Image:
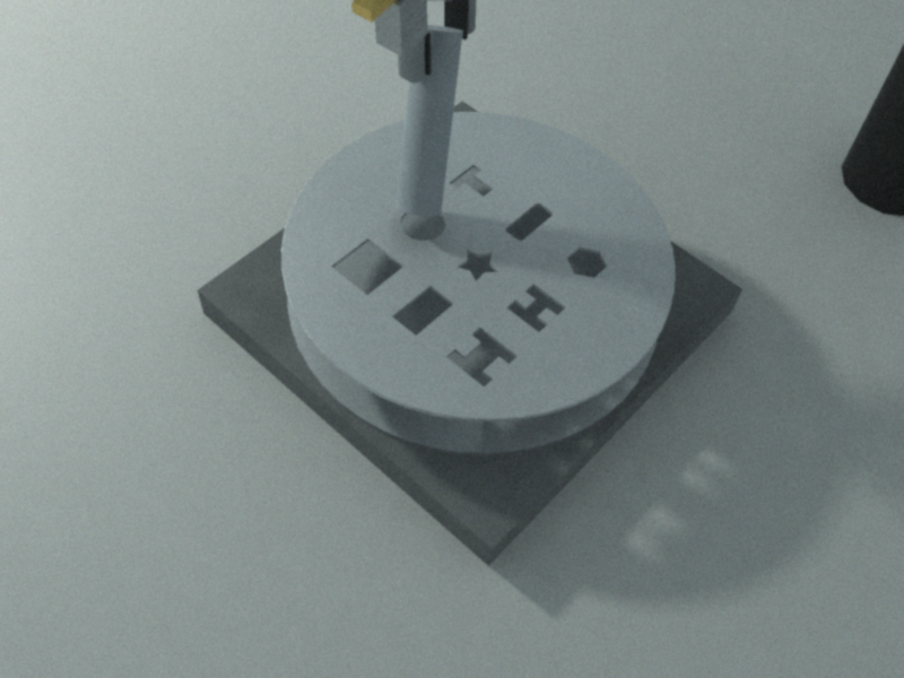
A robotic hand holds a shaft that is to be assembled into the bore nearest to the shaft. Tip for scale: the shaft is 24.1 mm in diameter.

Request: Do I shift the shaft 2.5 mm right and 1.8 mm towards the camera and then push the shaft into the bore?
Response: No. Tilt the shaft's tail end 4° left and 32° towards the camera, pivoting on its tip. Then make that move, and slide it straight in.
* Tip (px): x=418, y=209
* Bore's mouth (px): x=423, y=223
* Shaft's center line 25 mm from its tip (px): x=423, y=163
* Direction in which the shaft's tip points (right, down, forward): [-0.12, 0.91, 0.39]
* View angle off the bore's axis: 41°
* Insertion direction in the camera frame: [-0.05, 0.56, 0.83]
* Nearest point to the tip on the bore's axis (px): x=423, y=212
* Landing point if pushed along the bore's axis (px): x=418, y=220
